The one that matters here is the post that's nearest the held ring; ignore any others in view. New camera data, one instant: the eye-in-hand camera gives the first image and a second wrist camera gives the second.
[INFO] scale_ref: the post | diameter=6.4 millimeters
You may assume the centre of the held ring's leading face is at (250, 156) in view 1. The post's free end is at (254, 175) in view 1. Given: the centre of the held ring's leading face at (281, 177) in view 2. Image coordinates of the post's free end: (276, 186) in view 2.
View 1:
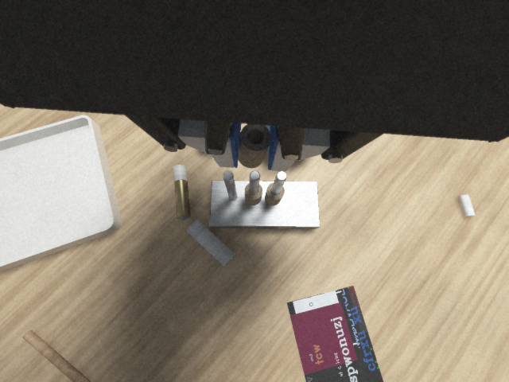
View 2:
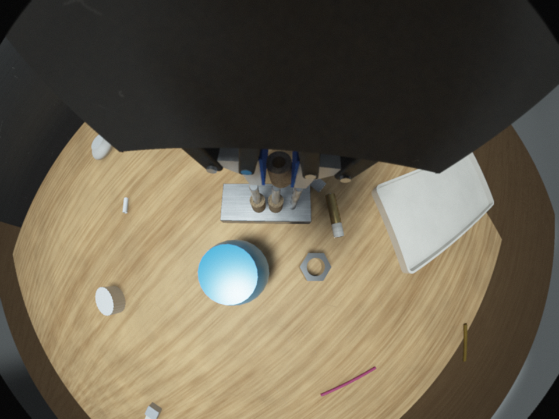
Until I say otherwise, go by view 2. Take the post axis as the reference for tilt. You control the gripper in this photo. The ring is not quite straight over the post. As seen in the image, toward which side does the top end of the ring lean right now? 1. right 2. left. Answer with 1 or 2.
2
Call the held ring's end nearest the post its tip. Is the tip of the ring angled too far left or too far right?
Too far right
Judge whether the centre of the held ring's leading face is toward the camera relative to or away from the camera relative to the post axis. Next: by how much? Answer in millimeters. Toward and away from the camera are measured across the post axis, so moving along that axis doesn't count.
2.3 mm toward
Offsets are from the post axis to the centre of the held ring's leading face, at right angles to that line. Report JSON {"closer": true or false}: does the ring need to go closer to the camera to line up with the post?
{"closer": false}
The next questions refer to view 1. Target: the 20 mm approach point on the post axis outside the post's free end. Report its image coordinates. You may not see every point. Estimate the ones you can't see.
(256, 161)
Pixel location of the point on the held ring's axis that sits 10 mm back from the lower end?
(253, 147)
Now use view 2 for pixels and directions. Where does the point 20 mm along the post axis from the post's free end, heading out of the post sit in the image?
(276, 175)
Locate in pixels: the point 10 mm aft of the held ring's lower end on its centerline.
(280, 170)
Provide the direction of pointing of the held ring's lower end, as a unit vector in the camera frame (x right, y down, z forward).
[0.07, 0.25, 0.96]
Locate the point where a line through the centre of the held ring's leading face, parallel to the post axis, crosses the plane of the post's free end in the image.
(280, 190)
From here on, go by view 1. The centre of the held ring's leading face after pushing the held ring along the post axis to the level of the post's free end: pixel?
(250, 171)
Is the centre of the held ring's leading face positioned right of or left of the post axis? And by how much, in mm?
2.9 mm left
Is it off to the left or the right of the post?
left
